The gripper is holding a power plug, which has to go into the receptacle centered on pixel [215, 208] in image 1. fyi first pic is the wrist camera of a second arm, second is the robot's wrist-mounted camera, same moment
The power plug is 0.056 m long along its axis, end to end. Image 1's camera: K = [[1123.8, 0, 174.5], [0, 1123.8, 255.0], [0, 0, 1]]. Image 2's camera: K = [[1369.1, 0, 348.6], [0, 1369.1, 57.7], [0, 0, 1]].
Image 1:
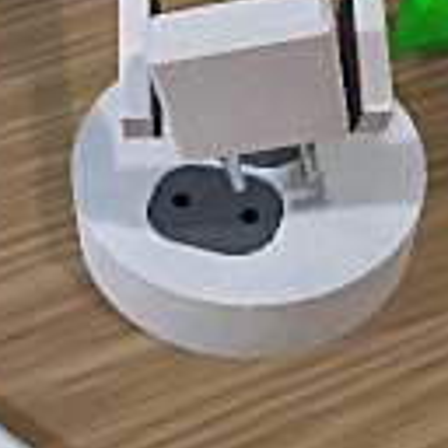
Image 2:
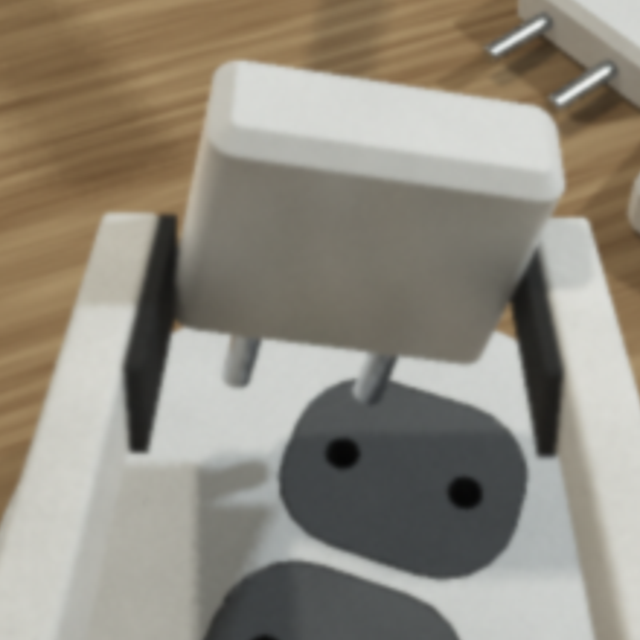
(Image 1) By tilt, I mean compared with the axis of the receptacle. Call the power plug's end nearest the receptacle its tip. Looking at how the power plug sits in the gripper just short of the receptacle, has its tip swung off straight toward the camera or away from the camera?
Its tip has swung 2° away from the camera.
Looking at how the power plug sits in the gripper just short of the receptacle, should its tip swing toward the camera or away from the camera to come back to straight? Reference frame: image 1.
Its tip should swing 2° toward the camera.
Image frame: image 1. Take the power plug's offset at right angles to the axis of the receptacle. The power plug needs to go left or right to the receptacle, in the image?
Left
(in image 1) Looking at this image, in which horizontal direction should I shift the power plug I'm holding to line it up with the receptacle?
To the left.
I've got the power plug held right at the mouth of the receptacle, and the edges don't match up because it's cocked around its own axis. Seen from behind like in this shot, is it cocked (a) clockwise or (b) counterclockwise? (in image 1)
b
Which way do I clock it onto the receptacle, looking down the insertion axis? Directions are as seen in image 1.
Clockwise
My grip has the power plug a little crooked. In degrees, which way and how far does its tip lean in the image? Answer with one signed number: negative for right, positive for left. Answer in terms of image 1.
-11°
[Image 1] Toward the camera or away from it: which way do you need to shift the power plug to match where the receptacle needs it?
Away
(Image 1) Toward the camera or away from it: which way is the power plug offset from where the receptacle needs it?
Toward
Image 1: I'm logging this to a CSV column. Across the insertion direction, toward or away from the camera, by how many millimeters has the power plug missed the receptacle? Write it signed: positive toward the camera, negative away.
3
